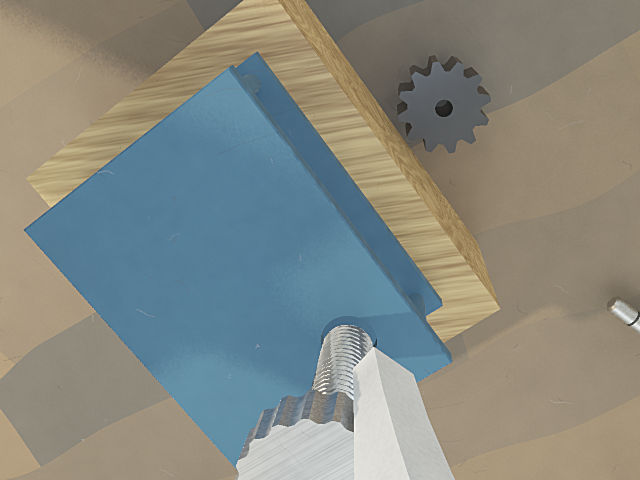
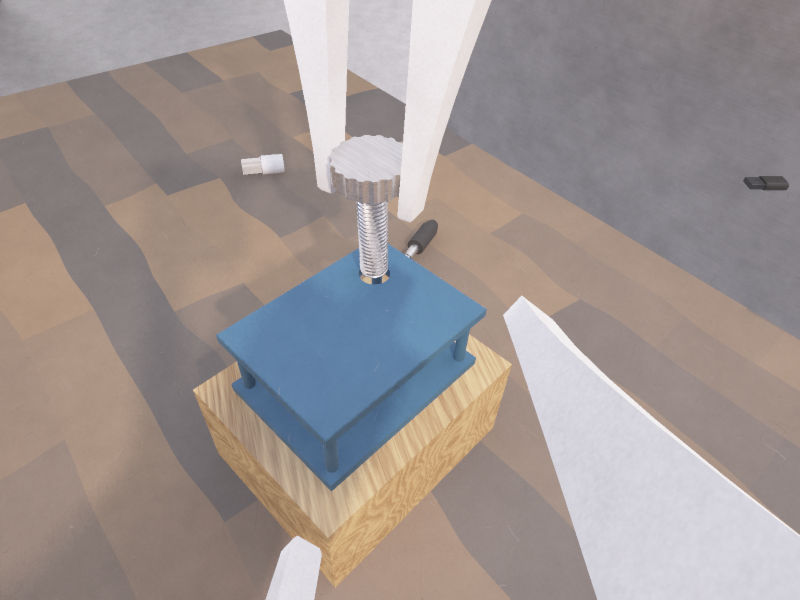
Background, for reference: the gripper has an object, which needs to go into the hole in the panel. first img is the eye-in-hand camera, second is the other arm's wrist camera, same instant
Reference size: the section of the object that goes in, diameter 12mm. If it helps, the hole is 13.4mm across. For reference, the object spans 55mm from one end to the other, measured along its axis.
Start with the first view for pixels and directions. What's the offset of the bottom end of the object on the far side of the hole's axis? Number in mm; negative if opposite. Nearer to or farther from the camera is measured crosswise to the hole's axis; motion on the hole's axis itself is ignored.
-0.2
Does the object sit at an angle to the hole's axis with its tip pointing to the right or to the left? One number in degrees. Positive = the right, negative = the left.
+2
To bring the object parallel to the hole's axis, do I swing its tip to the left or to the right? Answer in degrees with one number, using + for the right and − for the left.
-2
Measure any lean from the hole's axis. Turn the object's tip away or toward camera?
toward
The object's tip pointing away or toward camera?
away
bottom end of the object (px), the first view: (348,346)
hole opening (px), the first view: (348,341)
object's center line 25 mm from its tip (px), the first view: (337,401)
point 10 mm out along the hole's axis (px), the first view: (346,362)
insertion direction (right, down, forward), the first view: [0.09, -0.34, 0.94]
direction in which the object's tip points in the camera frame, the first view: [0.12, -0.31, 0.94]
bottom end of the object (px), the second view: (374,268)
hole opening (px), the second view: (374,273)
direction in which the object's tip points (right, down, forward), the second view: [-0.01, 0.67, 0.75]
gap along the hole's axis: 2.7 mm
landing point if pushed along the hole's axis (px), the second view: (374,273)
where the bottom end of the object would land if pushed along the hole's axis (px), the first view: (348,340)
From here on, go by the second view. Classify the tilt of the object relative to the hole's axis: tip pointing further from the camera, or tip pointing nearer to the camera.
further
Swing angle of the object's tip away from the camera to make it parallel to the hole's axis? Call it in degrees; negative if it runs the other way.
-2
